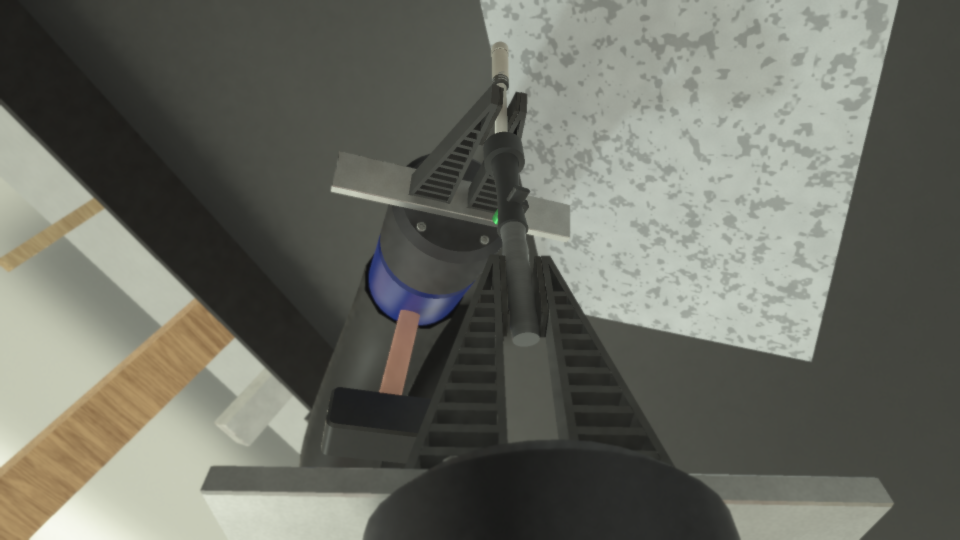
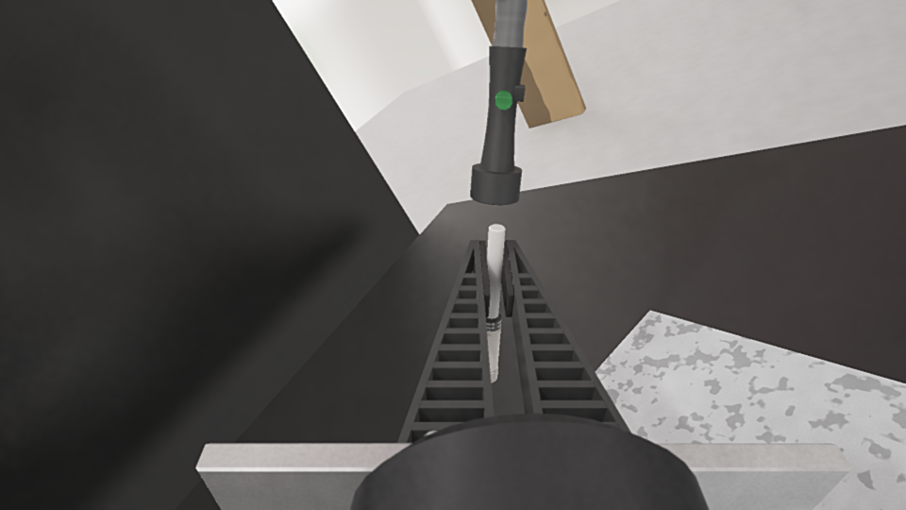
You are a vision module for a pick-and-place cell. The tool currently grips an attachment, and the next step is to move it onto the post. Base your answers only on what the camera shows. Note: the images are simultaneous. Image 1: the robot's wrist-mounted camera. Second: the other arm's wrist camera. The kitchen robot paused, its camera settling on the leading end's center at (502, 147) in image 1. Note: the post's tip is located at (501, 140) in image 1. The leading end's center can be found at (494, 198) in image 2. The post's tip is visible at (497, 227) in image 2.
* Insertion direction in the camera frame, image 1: [0.01, -0.84, 0.54]
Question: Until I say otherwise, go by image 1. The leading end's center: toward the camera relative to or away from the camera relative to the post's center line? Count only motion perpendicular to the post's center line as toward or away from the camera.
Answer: Toward
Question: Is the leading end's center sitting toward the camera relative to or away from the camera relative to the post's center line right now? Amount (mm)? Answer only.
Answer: Toward, 4 mm
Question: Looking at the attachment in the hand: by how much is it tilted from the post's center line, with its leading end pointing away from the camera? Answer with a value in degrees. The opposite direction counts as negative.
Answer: +5
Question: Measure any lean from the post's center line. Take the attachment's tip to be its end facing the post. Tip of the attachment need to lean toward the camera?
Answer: Yes
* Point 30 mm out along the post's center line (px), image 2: (503, 130)
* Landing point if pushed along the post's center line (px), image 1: (502, 133)
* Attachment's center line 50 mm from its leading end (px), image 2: (510, 18)
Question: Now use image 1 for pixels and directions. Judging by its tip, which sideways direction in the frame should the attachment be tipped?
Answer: Right
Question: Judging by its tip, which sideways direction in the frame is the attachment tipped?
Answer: Left
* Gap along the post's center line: 8 mm
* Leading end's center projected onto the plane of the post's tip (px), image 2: (492, 221)
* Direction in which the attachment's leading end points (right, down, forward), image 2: [-0.05, 0.92, 0.39]
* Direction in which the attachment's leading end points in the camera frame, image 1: [-0.05, -0.79, 0.61]
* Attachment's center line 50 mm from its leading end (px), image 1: (514, 245)
